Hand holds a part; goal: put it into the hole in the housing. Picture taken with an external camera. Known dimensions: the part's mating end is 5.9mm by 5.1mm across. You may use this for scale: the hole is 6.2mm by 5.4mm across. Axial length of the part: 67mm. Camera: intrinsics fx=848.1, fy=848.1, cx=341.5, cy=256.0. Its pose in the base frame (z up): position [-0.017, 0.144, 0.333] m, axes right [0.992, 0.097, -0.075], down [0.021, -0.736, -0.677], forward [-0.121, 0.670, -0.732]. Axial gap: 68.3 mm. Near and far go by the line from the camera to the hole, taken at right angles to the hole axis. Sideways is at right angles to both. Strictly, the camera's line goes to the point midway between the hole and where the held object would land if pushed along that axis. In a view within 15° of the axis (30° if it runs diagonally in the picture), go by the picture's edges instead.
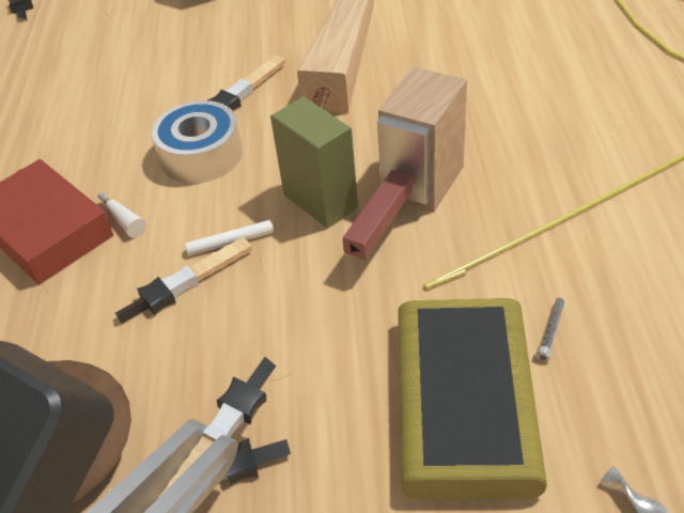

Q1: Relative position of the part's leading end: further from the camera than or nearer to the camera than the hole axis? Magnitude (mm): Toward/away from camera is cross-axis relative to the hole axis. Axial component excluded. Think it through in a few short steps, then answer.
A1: Tip at [268, 362], hole at [353, 248]
Gap along the axis ≈ 68.3 mm
Pushed straight in, it lands at [352, 243]
Its miss has a component of 3.9 px nearer to the camera
Scale that way ≈ 1.37 px/mm
Offset = 3.9 / 1.37 = 2.8 mm
Answer: Nearer, 2.8 mm
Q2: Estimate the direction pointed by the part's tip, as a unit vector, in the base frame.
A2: [0.39, 0.92, 0.00]
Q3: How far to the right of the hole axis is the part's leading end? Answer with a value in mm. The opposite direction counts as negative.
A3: -1.8
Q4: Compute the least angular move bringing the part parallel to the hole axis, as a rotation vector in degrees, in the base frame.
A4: [0, 0, 0]
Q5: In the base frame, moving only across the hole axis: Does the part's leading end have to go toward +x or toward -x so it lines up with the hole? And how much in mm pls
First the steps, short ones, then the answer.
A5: Move to the right ≈ 1.8 mm, along [0.82, -0.35, -0.45]
Move further from the camera ≈ 2.9 mm, along [-0.41, 0.17, -0.89]
x: 1.8 × 0.82 + 2.9 × -0.41 = 0.3 mm
Answer: +x, 0.3 mm
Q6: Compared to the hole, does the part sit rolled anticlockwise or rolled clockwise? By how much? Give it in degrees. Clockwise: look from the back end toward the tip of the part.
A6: Can't tell exactly from this view: probably between 32° clockwise and 0°. A closer look or another angle would help.
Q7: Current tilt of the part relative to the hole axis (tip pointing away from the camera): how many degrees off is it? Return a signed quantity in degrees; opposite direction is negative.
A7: 0
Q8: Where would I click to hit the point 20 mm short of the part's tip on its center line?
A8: [240, 402]
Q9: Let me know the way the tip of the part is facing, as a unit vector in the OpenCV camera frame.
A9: [0.47, -0.67, 0.57]
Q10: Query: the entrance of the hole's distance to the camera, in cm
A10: 36.4 cm
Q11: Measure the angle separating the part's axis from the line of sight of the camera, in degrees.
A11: 64°
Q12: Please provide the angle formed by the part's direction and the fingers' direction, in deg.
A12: 23°
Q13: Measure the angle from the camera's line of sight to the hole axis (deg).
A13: 54°
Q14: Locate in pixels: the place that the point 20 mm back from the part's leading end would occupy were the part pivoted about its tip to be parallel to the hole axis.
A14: [240, 402]
